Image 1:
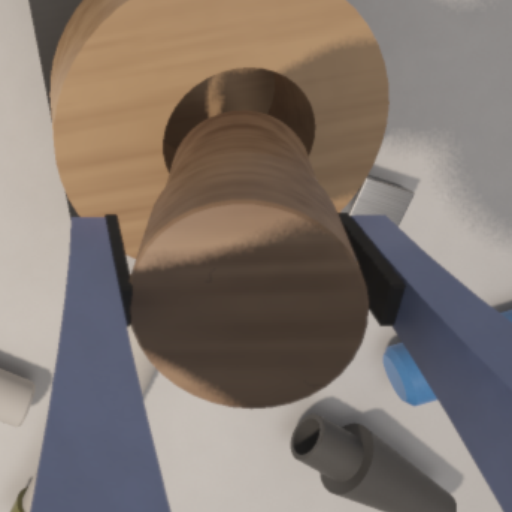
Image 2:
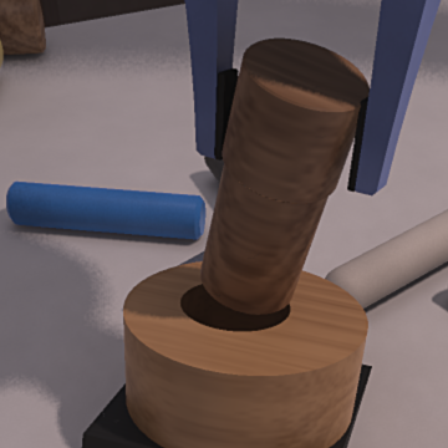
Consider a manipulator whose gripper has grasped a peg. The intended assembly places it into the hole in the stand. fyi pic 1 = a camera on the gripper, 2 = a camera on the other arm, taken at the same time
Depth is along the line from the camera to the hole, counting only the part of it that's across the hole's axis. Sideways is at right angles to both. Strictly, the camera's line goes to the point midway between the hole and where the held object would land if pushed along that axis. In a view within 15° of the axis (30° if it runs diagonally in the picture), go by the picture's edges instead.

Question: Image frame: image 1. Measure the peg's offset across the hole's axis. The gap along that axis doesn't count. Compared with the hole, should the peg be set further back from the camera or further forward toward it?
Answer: Further forward
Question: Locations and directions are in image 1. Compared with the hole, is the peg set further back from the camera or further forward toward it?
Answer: Further back
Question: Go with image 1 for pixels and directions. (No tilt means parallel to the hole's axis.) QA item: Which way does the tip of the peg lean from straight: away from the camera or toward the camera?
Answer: The tip leans 16° away from the camera.
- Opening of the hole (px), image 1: [238, 140]
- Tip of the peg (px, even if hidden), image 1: [239, 173]
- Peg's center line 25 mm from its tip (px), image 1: [240, 208]
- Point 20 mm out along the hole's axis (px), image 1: [262, 178]
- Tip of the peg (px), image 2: [246, 285]
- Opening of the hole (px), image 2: [235, 304]
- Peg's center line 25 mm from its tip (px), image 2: [264, 221]
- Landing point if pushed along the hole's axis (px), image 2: [245, 297]
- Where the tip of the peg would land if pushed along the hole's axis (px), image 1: [234, 166]
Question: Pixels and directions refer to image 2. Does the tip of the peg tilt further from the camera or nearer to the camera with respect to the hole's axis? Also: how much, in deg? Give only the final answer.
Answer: Further, 15°
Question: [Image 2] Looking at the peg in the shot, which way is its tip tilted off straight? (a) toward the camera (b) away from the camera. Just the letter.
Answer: b
